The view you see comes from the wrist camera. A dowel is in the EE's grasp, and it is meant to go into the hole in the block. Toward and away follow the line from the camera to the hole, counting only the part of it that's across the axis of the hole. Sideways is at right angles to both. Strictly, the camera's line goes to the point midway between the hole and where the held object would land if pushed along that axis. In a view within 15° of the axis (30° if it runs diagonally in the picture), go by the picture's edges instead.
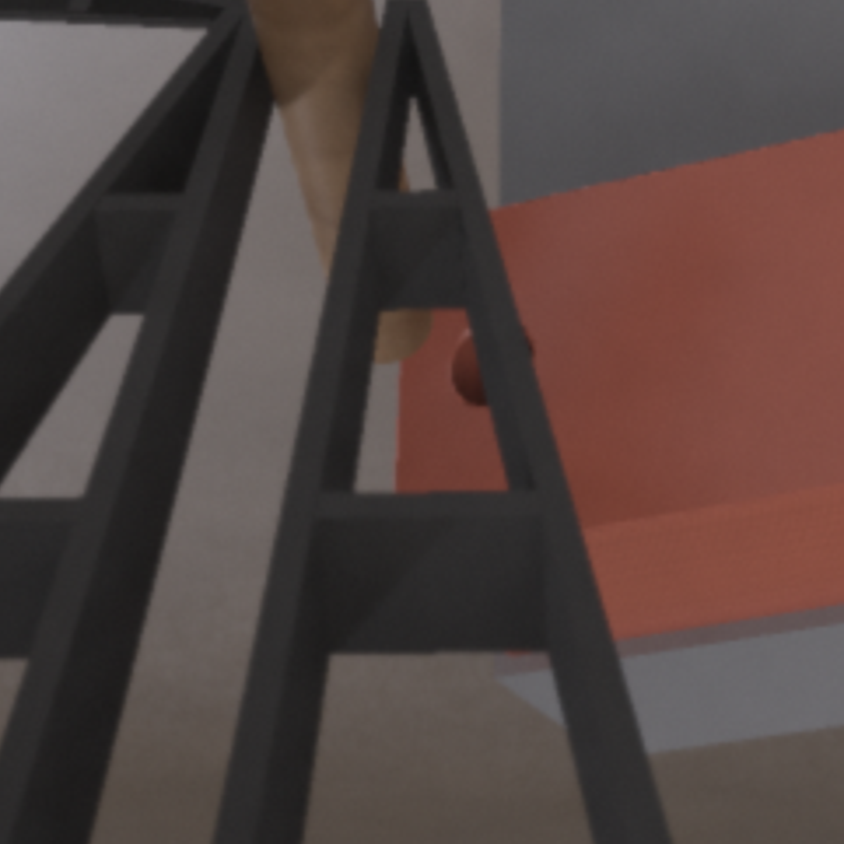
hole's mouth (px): (490, 361)
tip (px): (386, 319)
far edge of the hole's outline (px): (463, 336)
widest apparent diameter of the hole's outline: 91 px
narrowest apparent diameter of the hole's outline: 73 px
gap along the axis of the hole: 19 mm
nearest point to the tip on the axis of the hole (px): (402, 275)
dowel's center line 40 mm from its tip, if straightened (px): (146, 95)
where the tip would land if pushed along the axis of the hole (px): (476, 404)
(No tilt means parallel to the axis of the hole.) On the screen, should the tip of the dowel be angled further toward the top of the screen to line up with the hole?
Yes
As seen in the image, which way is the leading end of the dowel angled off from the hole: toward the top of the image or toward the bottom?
bottom
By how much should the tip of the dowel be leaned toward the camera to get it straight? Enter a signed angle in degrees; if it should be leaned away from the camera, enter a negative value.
15°
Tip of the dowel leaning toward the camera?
No
